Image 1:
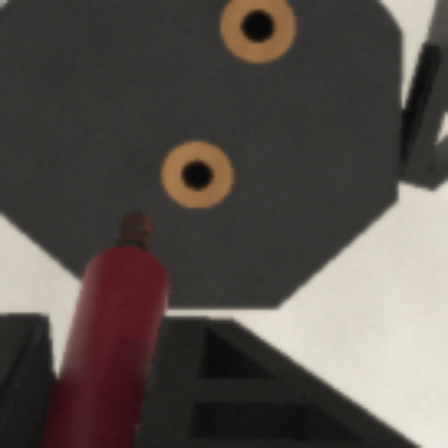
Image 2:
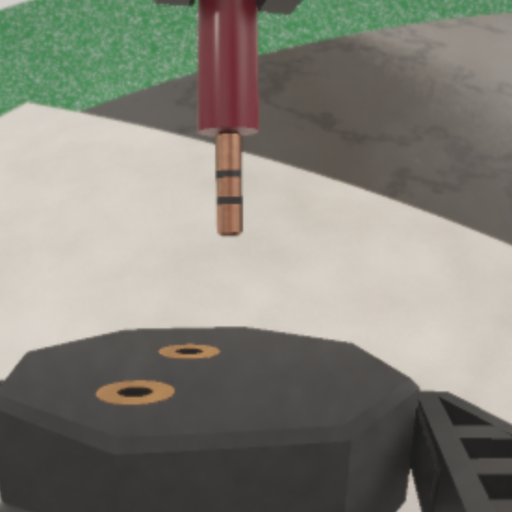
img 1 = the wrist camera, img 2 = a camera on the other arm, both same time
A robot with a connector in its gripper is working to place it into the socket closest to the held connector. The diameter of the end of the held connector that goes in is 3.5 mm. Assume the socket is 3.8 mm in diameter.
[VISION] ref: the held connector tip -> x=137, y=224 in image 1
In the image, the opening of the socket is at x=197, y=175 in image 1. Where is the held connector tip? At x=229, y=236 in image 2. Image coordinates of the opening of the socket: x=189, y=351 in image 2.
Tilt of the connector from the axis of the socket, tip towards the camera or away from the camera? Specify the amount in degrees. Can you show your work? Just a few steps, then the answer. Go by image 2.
Tip at x=229, y=236
30 mm back along its center line: x=227, y=20
If it were straight, that would be at x=237, y=19
The difference has a component of 0.7 px away from the camera
At about 2.45 px/mm, that's 0.7 / 2.45 = 0.3 mm
Its rear end leans asin(0.3 / 30) = 1° that way, so its tip points towards the camera
Final answer: Towards, 1 degree

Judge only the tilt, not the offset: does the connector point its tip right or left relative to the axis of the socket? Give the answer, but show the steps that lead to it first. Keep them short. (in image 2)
Tip at x=229, y=236
30 mm back along its center line: x=227, y=20
If it were straight, that would be at x=237, y=19
The difference has a component of 10.3 px left
At about 7.52 px/mm, that's 10.3 / 7.52 = 1.4 mm
Its rear end leans asin(1.4 / 30) = 3° that way, so its tip points right
Final answer: Right
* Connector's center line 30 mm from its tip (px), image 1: x=109, y=379
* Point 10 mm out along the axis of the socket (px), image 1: x=191, y=206
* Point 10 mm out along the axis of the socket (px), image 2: x=189, y=277
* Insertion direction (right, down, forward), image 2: [-0.03, 0.96, 0.28]
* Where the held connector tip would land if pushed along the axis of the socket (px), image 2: x=227, y=350
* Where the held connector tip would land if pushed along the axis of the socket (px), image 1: x=152, y=173

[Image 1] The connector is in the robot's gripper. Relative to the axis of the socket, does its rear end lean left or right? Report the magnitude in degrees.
Right, 3 degrees

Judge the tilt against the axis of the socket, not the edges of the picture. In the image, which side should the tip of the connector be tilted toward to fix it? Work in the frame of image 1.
Right
